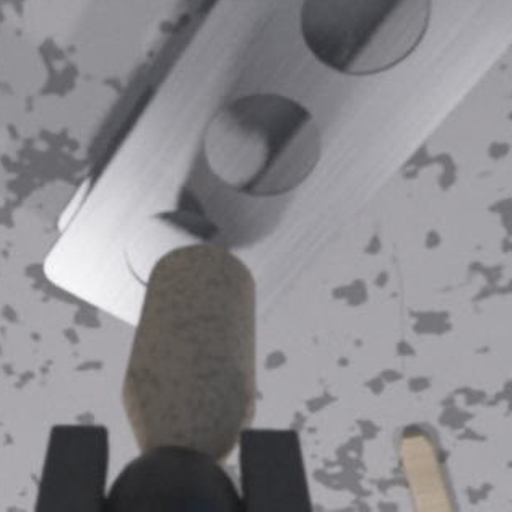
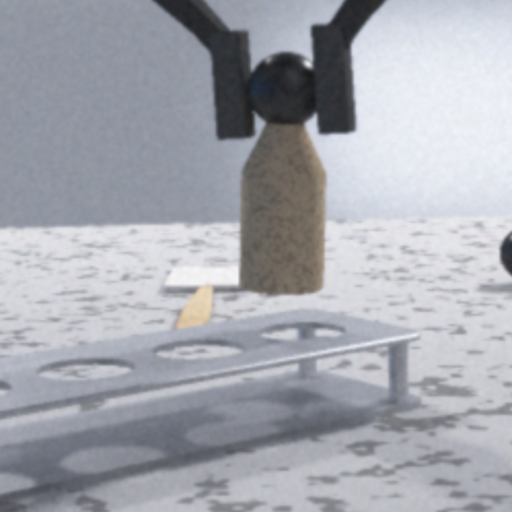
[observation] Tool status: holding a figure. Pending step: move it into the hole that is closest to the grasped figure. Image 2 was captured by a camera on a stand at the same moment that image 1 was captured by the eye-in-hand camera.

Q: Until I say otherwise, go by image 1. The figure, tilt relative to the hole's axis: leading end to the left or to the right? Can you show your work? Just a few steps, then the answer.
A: Leading end at x=201, y=288
30 mm back along its center line: x=187, y=409
If it were straight, that would be at x=197, y=410
The difference has a component of 10.0 px to the left
At about 6.43 px/mm, that's 10.0 / 6.43 = 1.6 mm
Its rear end leans asin(1.6 / 30) = 3° that way, so its leading end points to the right
=> Right
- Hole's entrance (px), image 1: x=177, y=255
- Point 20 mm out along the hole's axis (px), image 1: x=171, y=320
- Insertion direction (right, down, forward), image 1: [0.08, -0.42, 0.91]
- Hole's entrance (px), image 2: x=301, y=330
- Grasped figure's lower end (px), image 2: x=281, y=287
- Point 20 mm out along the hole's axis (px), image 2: x=299, y=250
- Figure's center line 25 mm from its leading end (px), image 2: x=283, y=187
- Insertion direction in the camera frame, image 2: [0.02, 1.00, 0.01]
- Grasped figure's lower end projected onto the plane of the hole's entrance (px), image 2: x=282, y=329
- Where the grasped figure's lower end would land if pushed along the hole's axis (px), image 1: x=202, y=256
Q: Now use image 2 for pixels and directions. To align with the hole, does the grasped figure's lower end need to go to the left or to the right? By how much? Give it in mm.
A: 4.9 mm right
